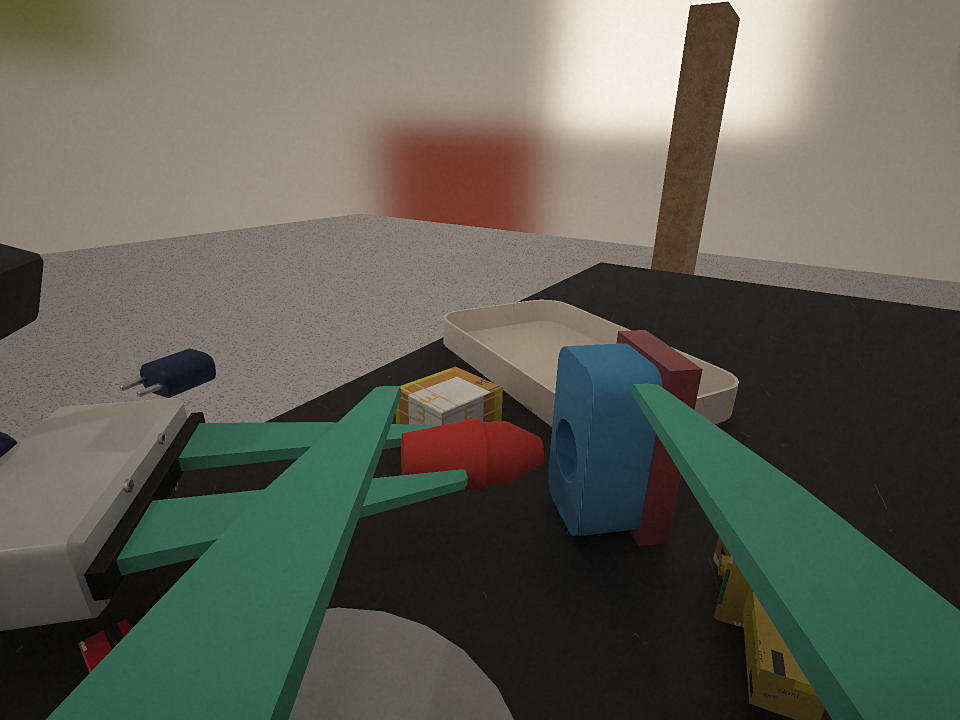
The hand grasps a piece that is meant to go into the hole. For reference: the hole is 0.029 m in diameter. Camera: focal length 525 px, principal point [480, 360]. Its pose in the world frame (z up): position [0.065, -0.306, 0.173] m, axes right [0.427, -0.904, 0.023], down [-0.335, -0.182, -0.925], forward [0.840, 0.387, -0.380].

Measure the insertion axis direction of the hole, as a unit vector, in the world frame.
[0.59, -0.81, 0.00]
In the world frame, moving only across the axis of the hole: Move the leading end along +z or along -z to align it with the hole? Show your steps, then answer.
Move toward the bottom of the picture ≈ 1.1 mm, along [-0.44, -0.32, -0.84]
Move to the far side ≈ 1.7 mm, along [0.67, 0.49, -0.55]
z: 1.1 × -0.84 + 1.7 × -0.55 = -1.9 mm
=> -z
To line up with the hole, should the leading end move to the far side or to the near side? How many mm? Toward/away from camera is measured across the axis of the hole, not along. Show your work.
Leading end at [539, 450], hole at [565, 450]
Gap along the axis ≈ 13.4 mm
Pushed straight in, it lands at [566, 448]
Its miss has a component of 1.2 px to the near side
Scale that way ≈ 0.7 px/mm
Offset = 1.2 / 0.7 = 1.7 mm
=> 1.7 mm to the far side
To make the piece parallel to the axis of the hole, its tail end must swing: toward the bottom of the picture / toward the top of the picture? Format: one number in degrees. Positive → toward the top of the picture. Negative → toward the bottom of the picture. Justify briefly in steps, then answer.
Leading end at [539, 450]
50 mm back along its center line: [432, 456]
If it were straight, that would be at [432, 459]
The difference has a component of 2.8 px toward the top of the picture
At about 2.26 px/mm, that's 2.8 / 2.26 = 1.2 mm
Its tail end leans asin(1.2 / 50) = 1° that way, so its leading end points toward the bottom of the picture
=> -1
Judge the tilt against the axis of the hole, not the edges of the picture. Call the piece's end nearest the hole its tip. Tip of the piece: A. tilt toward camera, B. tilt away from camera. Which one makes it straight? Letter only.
A
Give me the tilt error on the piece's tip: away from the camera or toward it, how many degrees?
Away from the camera, 2°
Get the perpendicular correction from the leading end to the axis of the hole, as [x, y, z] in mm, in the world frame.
[0.7, 0.5, -1.8]
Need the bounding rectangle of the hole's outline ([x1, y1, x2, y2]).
[555, 420, 576, 481]
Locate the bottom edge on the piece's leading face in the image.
[540, 464]
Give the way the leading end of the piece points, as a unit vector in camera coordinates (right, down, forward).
[0.98, -0.02, 0.22]
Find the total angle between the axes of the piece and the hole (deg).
3
